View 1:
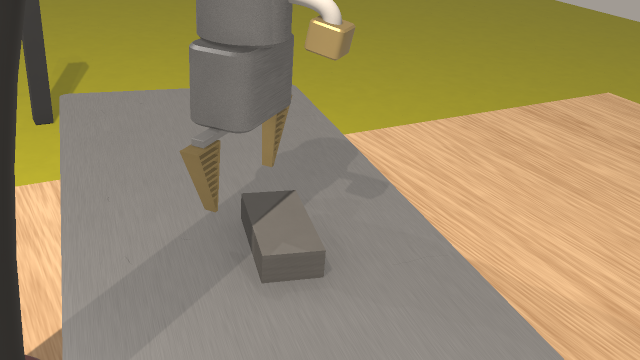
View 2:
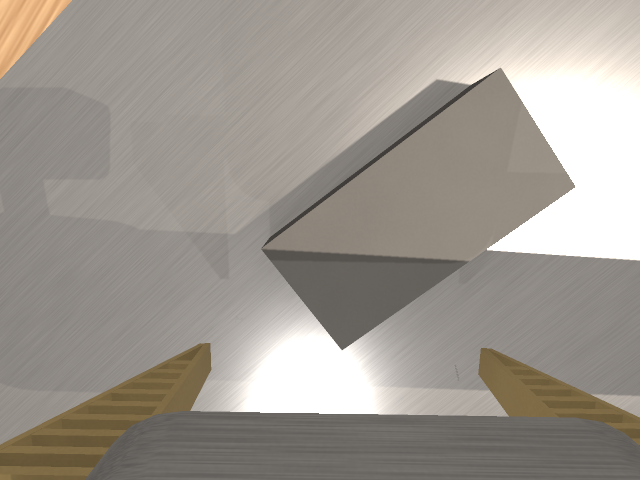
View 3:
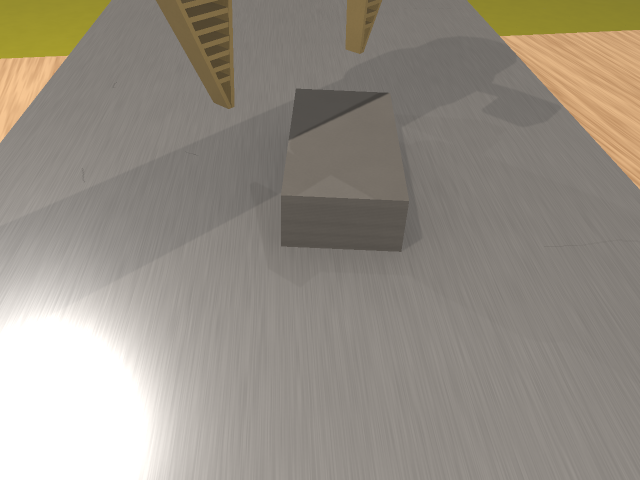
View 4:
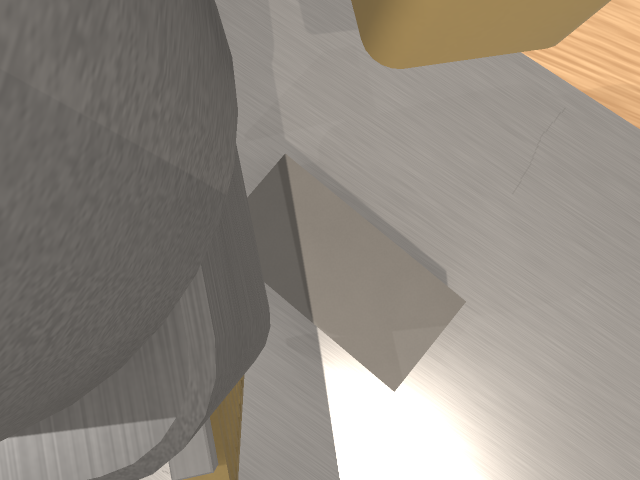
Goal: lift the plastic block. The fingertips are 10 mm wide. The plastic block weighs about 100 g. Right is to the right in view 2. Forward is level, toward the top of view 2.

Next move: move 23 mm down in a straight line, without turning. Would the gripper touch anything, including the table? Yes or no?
No
